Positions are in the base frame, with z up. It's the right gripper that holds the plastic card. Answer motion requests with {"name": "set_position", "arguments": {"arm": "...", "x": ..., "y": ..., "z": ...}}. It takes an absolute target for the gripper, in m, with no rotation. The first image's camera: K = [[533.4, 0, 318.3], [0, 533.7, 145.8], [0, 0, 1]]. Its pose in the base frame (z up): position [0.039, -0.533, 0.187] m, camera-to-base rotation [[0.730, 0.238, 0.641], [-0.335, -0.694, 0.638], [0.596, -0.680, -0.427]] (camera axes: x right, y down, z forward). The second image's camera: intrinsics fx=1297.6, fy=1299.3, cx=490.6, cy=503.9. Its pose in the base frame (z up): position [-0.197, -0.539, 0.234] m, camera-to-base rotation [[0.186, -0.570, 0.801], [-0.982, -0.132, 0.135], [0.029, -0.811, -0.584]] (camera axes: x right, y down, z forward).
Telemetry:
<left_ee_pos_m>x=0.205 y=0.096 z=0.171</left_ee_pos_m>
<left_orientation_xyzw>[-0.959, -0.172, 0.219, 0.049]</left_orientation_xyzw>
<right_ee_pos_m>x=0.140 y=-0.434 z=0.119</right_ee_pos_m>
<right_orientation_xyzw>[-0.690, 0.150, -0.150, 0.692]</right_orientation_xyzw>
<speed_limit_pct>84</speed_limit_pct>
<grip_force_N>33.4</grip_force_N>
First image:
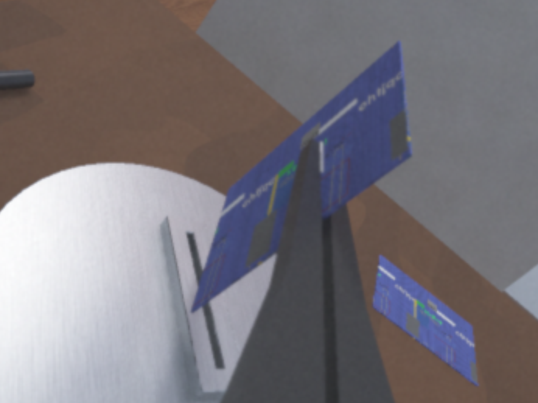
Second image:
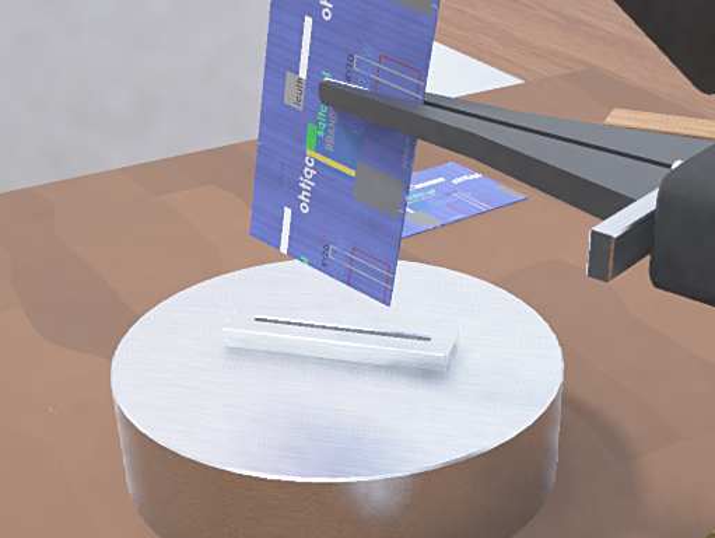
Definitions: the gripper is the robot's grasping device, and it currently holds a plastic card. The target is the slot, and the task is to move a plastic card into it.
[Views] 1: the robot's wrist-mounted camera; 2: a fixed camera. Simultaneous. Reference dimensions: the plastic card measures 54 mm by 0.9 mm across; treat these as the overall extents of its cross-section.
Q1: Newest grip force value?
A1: 33.4 N

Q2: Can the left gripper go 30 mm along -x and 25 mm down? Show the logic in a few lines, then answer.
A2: Now at x=0.205 y=0.096 z=0.171
Move by x=-0.030 y=0.000 z=-0.025
x: 0.205 - 0.030 = 0.175
y: 0.096 + 0.000 = 0.096
z: 0.171 - 0.025 = 0.146
Final answer: {"name": "set_position", "arguments": {"arm": "left", "x": 0.175, "y": 0.096, "z": 0.146}}
